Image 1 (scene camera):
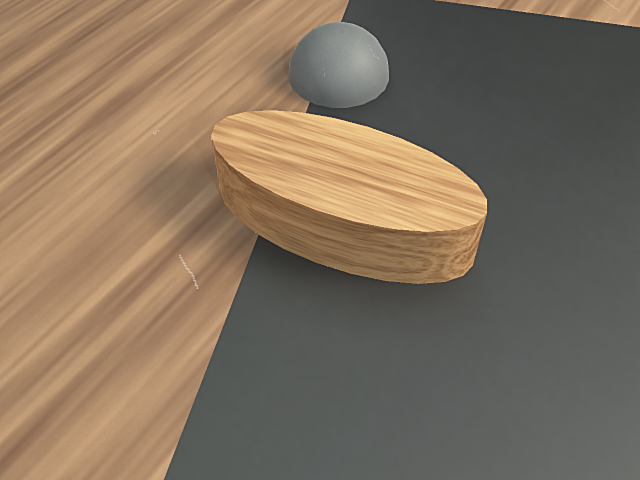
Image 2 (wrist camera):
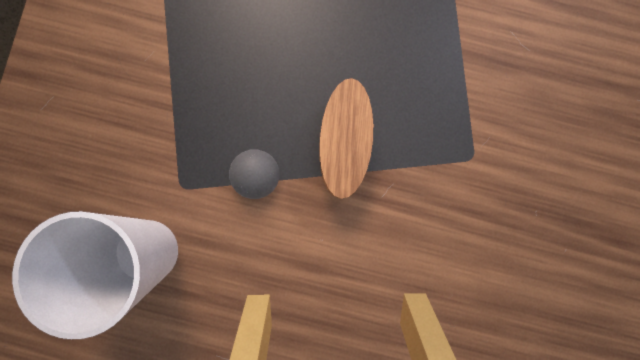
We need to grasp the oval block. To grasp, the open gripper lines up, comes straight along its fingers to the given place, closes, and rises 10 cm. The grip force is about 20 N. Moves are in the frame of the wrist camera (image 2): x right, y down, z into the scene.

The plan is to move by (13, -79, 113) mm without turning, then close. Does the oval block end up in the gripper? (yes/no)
yes
